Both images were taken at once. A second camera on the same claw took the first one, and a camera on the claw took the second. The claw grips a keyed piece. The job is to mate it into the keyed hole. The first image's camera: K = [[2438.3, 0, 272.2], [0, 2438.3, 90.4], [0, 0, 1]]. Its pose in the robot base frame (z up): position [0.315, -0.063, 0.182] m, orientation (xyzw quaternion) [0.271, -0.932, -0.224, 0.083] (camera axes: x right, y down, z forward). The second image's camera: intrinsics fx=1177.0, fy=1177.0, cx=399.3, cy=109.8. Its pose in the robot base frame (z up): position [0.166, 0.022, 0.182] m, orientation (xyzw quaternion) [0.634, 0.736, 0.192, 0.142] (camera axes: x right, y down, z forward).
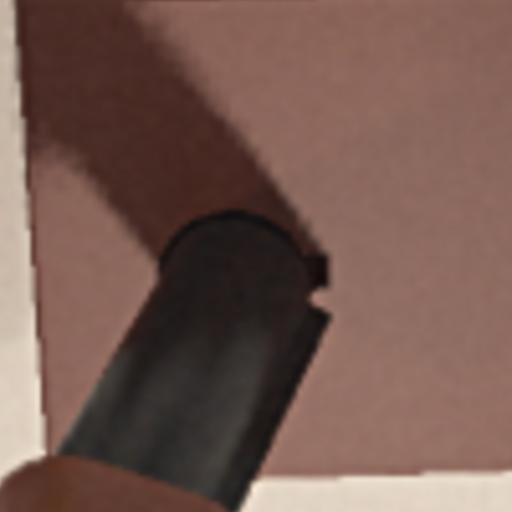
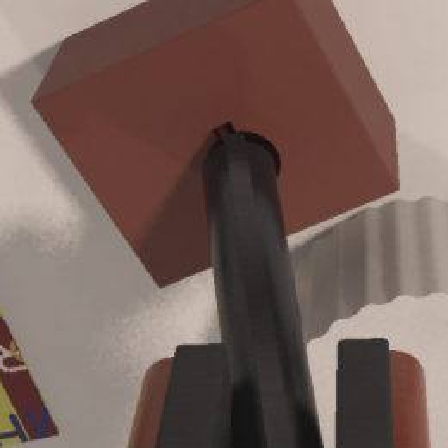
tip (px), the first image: (240, 282)
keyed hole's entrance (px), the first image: (231, 275)
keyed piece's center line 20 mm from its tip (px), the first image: (154, 442)
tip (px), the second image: (237, 167)
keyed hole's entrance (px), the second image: (243, 163)
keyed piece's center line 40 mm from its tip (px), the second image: (270, 389)
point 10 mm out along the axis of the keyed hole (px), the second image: (238, 197)
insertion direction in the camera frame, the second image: [-0.03, -0.46, 0.89]
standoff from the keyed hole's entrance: 1.9 mm
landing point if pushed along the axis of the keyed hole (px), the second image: (238, 161)
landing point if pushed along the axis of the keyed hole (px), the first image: (240, 268)
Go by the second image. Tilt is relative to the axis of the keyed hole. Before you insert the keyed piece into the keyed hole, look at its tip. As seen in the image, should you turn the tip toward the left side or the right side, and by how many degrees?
The right side, 12.8 degrees
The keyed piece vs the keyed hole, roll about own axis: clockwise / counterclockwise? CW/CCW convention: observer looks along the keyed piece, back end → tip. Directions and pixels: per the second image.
clockwise
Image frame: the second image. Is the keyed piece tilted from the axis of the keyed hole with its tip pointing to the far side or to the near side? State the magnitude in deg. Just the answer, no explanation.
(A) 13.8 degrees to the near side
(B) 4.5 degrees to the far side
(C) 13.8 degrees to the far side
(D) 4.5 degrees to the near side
A
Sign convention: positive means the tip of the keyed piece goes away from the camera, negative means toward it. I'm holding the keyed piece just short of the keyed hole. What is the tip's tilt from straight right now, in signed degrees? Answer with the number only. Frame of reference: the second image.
-13.8
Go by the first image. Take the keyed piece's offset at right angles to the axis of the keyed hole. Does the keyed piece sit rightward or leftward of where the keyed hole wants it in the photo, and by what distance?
Rightward, 0.7 mm
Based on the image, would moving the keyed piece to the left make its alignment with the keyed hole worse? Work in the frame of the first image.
No
